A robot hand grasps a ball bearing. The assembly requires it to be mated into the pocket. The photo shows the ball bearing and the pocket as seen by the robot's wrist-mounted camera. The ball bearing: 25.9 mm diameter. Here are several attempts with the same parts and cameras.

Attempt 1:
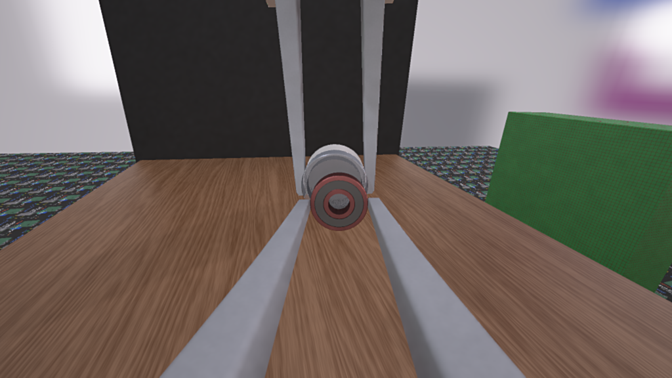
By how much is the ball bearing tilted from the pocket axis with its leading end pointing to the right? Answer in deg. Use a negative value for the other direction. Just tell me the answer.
0.4
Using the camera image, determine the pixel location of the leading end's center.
(339, 199)
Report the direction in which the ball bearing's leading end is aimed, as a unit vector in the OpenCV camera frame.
[0.01, -0.26, 0.97]
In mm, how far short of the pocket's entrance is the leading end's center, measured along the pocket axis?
1.3 mm

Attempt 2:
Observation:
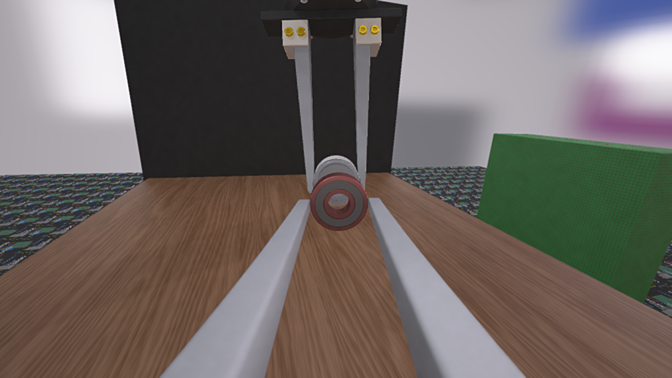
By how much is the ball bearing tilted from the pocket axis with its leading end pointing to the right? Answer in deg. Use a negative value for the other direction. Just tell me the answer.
-2.2
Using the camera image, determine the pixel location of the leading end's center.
(338, 199)
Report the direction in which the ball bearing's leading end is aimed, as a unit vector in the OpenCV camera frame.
[-0.06, -0.26, 0.97]
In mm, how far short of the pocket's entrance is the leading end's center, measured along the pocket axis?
Can't tell exactly when looking along the axis: roughly 40 to 58 mm. A look from the side would settle it.

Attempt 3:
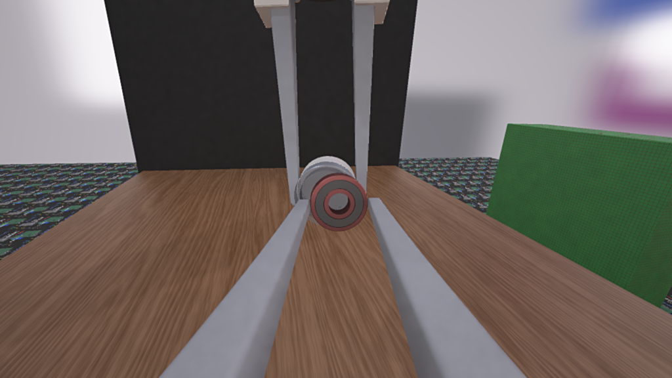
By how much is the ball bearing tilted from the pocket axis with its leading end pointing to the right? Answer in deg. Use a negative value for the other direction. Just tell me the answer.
-5.9
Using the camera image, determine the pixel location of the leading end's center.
(337, 199)
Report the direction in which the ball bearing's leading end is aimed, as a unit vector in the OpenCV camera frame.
[-0.10, -0.20, 0.97]
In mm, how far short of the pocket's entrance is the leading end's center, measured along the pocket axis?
4.3 mm

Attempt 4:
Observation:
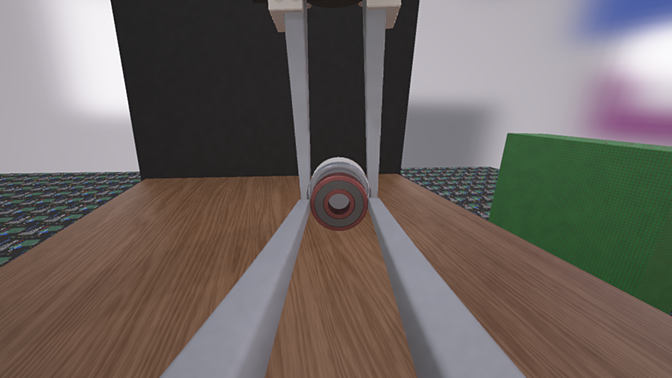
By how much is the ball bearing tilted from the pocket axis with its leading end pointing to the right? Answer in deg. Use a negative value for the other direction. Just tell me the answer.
0.0
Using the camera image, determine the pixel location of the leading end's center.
(339, 199)
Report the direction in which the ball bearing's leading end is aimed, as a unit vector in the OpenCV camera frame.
[0.01, -0.26, 0.97]
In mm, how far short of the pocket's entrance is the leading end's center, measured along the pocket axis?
4.0 mm

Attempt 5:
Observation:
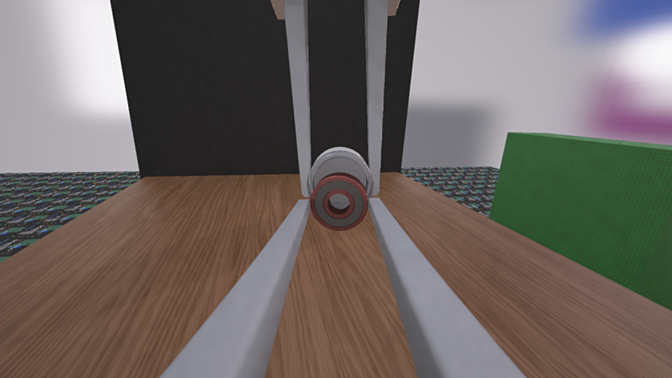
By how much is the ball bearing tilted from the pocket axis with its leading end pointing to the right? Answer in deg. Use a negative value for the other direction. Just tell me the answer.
4.9
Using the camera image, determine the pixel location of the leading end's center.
(340, 199)
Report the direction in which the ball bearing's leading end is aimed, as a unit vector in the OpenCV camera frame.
[0.10, -0.26, 0.96]
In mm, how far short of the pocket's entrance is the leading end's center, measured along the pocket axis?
Can't tell exactly when looking along the axis: roughly 0 to 8 mm. A look from the side would settle it.

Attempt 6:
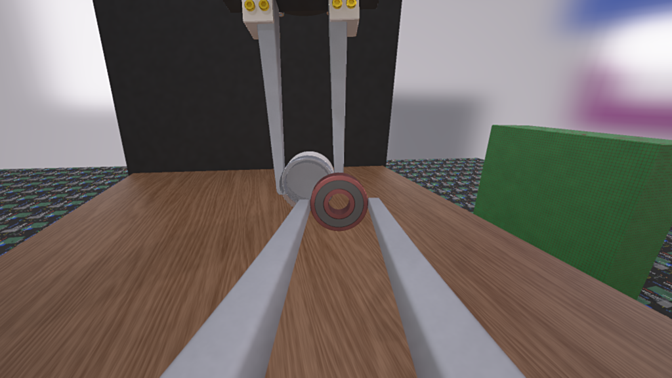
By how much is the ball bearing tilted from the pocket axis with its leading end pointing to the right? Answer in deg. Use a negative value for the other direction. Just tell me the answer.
0.4
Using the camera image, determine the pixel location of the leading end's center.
(338, 199)
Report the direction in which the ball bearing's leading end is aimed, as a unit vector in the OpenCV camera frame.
[-0.02, -0.23, 0.97]
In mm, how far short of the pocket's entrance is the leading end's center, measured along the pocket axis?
27.0 mm

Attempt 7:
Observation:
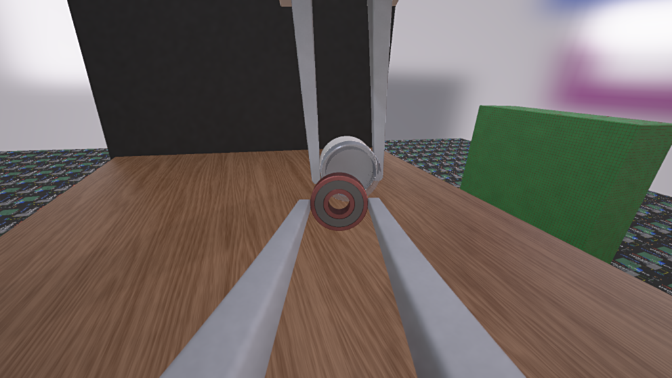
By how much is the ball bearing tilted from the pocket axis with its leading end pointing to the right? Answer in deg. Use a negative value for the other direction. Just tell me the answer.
3.2
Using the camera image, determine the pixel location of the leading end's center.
(339, 199)
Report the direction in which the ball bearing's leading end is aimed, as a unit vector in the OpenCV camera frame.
[0.01, -0.26, 0.97]
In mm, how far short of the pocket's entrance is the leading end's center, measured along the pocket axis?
15.5 mm

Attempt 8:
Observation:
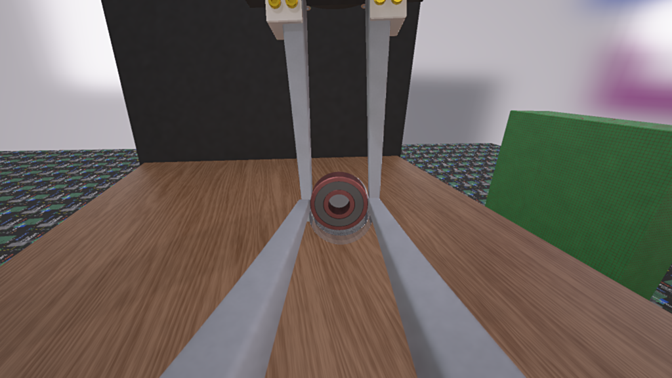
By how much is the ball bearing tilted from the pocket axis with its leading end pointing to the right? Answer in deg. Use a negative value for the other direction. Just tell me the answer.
0.0
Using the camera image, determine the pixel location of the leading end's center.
(339, 198)
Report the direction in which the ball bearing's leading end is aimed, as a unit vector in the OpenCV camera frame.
[0.01, -0.34, 0.94]
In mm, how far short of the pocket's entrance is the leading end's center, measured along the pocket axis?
2.0 mm
